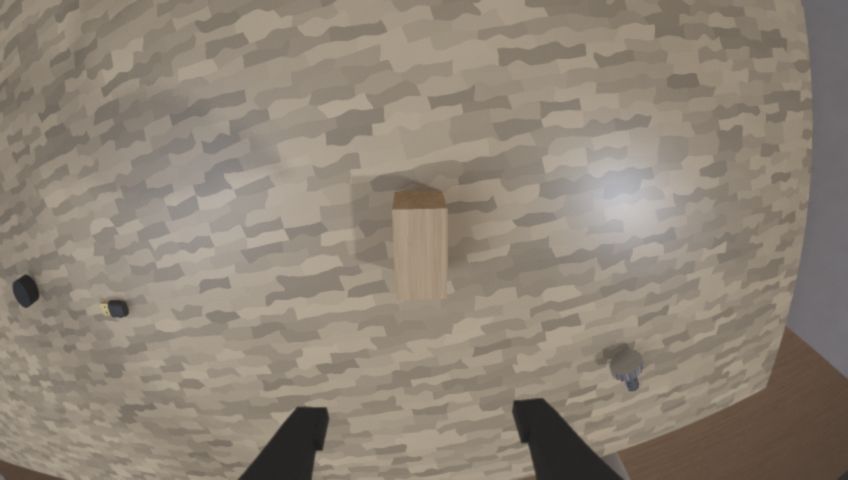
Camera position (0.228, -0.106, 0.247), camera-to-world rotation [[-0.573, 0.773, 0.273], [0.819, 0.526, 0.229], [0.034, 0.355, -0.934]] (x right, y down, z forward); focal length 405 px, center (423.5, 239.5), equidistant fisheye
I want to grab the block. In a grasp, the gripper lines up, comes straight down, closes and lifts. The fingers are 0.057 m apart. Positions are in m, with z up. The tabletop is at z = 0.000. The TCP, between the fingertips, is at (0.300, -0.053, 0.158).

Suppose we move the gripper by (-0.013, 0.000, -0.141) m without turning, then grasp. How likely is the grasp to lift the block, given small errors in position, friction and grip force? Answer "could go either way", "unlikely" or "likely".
likely

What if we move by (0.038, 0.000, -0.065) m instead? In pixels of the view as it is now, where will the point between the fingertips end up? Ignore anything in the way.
(371, 362)

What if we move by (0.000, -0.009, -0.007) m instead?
(397, 386)

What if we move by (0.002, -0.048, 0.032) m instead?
(235, 424)

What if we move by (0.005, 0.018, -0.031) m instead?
(448, 380)

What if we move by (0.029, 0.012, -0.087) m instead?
(403, 336)

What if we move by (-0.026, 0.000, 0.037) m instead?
(498, 459)

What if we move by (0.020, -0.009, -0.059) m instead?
(374, 336)

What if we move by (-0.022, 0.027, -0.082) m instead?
(487, 282)
